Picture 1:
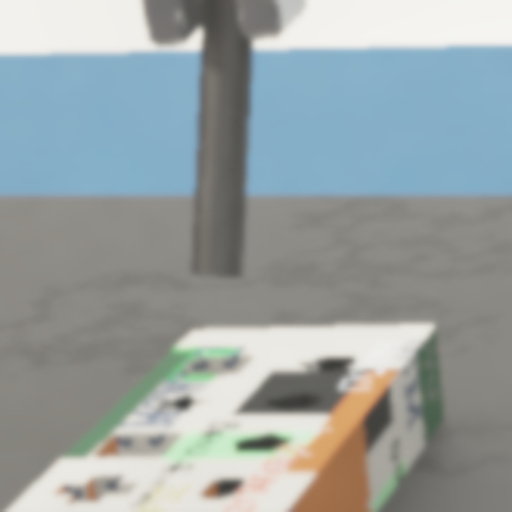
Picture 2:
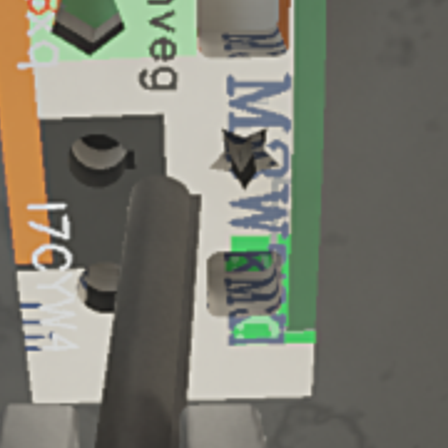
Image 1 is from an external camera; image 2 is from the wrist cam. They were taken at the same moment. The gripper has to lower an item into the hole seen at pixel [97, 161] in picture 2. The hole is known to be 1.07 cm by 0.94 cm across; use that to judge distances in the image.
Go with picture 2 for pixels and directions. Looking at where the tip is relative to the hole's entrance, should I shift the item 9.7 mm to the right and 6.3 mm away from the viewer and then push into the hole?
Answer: Not yet. That move goes the wrong way. Swing the item's back end 2.9° to the right and 16.0° toward the viewer, pivoting on its tip. Roll it 2.8° anticlockwise, as seen from its back end. Shift the item 9.7 mm to the left and 6.3 mm away from the viewer. Then guide it straight in.
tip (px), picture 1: (220,276)
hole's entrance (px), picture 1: (297,401)
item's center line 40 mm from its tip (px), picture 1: (230,50)
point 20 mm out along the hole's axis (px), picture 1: (286,297)
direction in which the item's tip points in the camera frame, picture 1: [-0.05, 0.98, 0.18]
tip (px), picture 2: (161,198)
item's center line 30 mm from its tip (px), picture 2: (141,371)
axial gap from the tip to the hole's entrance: 25.7 mm
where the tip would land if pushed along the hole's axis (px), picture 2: (160,129)
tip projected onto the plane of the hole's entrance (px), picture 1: (237,411)
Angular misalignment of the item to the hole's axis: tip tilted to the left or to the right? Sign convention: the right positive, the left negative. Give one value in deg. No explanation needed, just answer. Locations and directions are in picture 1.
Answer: -9.4
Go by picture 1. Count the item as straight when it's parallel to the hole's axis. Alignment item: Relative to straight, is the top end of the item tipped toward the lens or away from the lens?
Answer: The top end is tipped 13.3° away from the lens.
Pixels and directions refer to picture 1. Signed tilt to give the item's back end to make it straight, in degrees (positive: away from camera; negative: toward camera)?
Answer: -13.3°
